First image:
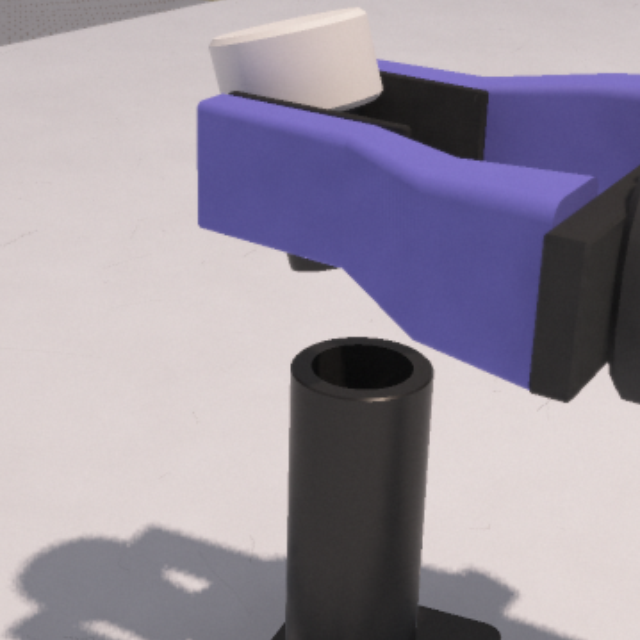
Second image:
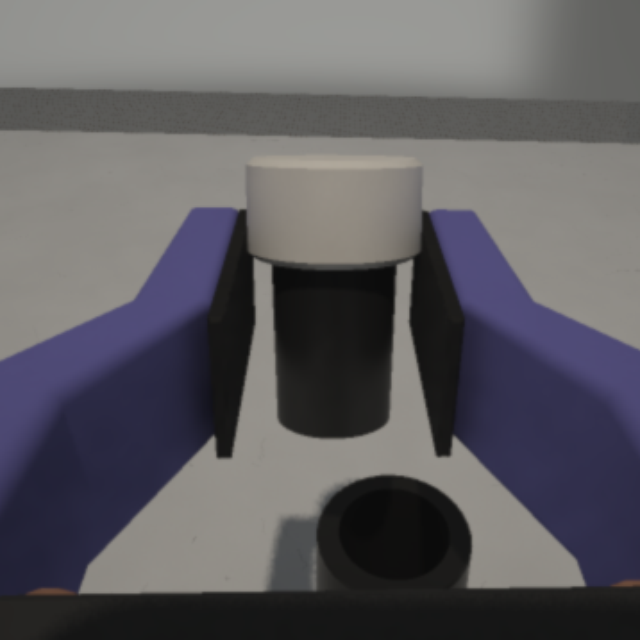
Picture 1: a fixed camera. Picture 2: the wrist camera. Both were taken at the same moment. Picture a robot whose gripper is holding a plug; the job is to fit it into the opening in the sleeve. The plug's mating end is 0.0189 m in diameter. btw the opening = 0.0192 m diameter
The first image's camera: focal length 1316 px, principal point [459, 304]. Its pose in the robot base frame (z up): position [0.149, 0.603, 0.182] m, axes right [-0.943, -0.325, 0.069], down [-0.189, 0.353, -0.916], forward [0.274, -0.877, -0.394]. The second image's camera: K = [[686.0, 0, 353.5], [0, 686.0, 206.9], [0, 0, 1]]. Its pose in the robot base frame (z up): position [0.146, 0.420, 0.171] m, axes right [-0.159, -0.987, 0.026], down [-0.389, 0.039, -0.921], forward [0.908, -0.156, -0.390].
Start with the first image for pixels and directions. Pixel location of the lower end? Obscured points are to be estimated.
[340, 256]
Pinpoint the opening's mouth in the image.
[362, 366]
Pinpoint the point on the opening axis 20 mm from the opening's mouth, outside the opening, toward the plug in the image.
[367, 267]
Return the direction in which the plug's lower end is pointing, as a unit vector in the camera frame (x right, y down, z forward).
[0.20, 0.94, 0.27]
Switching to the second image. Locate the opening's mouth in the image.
[394, 531]
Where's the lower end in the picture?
[333, 414]
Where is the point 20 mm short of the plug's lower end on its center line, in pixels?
[334, 289]
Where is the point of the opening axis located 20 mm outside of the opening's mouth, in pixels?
[400, 440]
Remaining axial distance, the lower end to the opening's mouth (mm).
25.8 mm
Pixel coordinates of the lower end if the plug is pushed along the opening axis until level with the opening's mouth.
[331, 534]
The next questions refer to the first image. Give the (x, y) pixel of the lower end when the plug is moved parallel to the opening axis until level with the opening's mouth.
[335, 389]
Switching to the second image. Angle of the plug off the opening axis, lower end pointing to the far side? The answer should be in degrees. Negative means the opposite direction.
-16.7
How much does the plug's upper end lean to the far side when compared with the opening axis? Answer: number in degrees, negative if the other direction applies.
16.7
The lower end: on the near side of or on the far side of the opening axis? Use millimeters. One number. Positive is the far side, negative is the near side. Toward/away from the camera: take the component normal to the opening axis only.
-1.6
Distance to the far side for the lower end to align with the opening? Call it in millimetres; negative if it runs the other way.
1.6
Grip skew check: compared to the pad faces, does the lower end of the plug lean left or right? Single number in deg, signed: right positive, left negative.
0.4
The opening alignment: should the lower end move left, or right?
right
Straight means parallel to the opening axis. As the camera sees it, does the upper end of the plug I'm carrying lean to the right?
No
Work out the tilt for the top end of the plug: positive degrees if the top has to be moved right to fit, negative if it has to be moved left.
+1.8°
